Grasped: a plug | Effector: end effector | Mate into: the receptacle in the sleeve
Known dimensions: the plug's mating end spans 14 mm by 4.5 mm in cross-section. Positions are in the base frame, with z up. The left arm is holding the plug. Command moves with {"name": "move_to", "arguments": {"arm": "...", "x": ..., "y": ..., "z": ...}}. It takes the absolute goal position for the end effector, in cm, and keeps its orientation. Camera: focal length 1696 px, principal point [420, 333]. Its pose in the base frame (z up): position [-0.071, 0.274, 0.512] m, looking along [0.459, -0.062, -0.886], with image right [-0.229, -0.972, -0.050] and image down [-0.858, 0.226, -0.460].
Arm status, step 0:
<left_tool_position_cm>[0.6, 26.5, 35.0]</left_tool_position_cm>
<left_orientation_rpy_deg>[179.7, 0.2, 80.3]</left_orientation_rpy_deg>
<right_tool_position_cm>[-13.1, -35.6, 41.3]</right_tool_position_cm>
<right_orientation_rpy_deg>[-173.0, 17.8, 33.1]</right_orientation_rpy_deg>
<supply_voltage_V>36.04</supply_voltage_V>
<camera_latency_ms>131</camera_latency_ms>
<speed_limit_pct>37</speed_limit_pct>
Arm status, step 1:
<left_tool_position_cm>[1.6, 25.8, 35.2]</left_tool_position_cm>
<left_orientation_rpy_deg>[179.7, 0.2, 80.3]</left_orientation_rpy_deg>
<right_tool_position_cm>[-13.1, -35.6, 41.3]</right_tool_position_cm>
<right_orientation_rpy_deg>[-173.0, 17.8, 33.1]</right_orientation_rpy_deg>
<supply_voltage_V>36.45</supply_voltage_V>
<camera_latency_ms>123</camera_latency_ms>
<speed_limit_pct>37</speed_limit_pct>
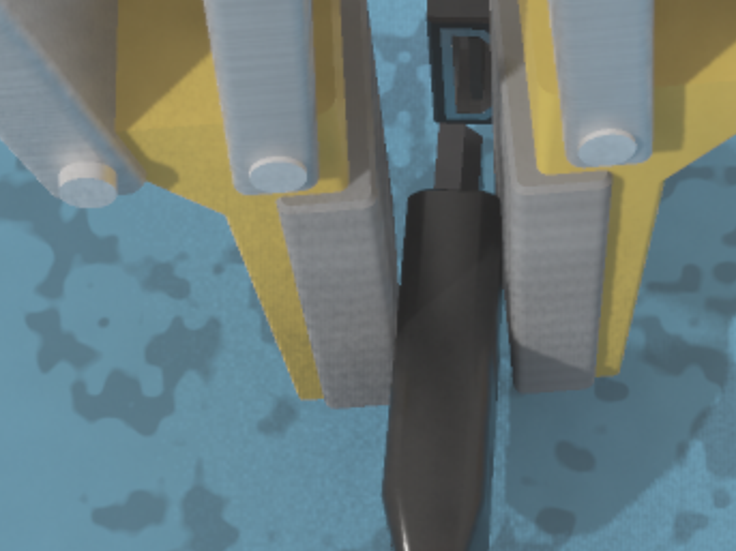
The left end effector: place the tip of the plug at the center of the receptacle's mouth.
{"name": "move_to", "arguments": {"arm": "left", "x": 2.6, "y": 25.4, "z": 35.3}}
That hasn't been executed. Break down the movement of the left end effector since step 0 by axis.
[1.0, -0.7, 0.2]
